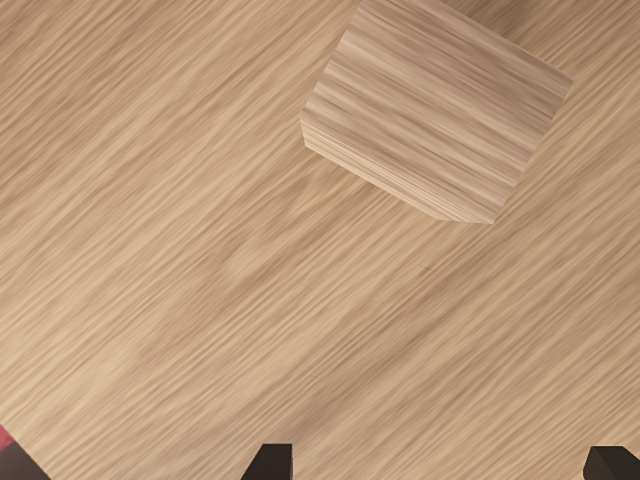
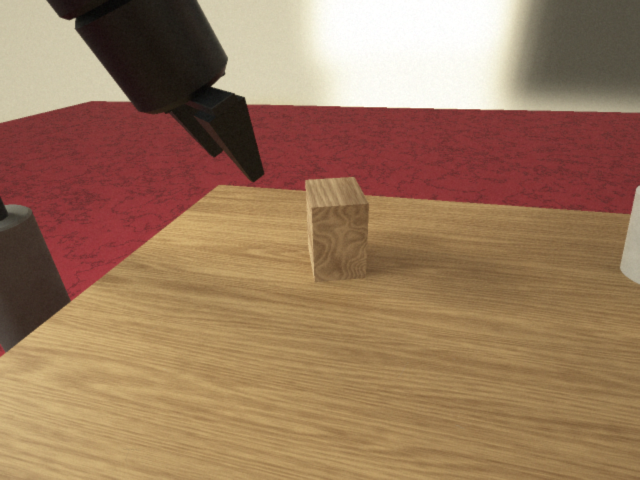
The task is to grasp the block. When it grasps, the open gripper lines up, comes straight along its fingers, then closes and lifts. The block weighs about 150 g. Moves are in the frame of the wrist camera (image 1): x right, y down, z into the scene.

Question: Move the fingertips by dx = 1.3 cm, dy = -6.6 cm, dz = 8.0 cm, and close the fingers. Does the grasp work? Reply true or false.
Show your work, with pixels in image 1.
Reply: Open fingertips: (337, 194) and (516, 195)
Their height above the table: 3.5 cm
Way in: clear.
The fingers overlap it by 3.2 cm from their tips.
They only catch its edge, so the first finger pushes it aside.
Answer: false
